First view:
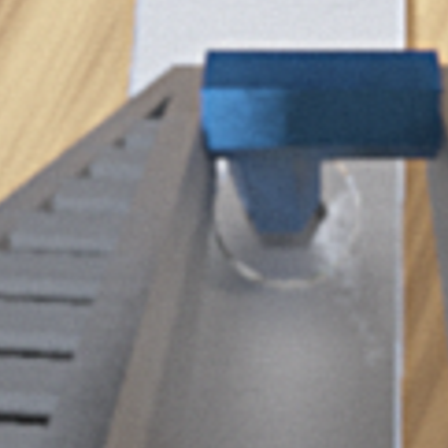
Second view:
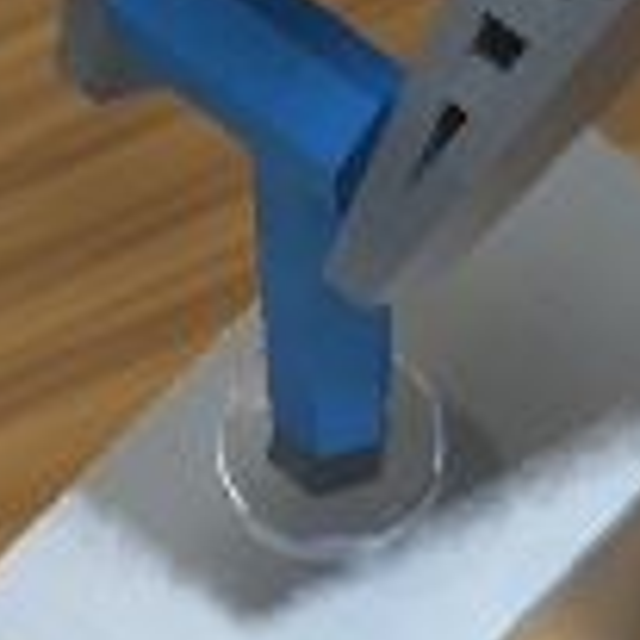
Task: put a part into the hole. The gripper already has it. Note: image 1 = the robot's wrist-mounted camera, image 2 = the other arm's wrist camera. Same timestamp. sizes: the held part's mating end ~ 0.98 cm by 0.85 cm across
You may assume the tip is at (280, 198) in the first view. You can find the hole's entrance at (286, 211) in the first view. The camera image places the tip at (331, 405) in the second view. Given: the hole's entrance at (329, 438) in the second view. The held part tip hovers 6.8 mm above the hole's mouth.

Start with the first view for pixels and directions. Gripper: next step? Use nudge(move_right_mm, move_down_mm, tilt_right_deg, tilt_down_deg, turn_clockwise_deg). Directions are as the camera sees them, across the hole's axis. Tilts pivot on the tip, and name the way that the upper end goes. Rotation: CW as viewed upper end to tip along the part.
nudge(0.7, 0.1, 2, -2, 2)
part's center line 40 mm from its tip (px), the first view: (265, 110)
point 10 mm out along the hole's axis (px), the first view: (287, 193)
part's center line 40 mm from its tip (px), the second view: (321, 118)
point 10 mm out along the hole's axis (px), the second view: (321, 379)
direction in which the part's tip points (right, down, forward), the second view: [0.01, 0.30, 0.95]
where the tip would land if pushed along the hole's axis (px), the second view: (336, 444)
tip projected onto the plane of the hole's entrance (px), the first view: (279, 210)
